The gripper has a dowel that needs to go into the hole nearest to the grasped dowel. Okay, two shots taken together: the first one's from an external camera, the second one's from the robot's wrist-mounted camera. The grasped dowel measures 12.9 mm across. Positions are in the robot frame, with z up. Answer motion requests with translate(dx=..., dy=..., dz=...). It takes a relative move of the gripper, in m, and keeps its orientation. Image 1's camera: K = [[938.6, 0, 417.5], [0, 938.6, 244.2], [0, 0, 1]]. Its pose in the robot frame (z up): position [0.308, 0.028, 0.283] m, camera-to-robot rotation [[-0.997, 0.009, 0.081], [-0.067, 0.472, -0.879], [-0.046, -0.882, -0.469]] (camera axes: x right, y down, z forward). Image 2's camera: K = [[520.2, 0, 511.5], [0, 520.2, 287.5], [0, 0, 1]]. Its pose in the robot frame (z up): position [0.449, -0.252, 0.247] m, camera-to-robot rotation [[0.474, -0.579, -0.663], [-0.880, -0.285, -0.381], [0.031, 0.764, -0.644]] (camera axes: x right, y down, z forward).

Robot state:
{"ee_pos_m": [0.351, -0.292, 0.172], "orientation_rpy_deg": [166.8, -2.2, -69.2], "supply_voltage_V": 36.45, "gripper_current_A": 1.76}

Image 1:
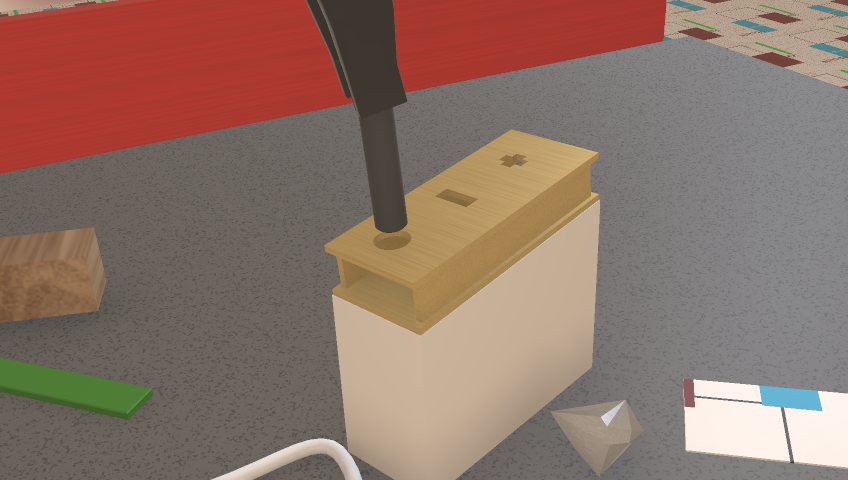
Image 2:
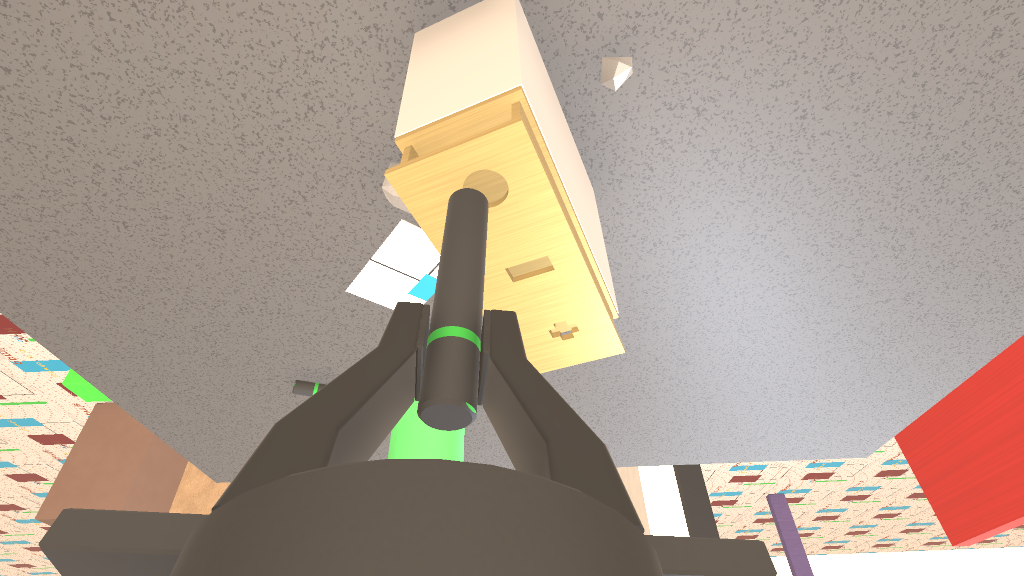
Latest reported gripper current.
1.76 A
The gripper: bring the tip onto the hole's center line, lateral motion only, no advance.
translate(dx=0.001, dy=-0.005, dz=0.000)
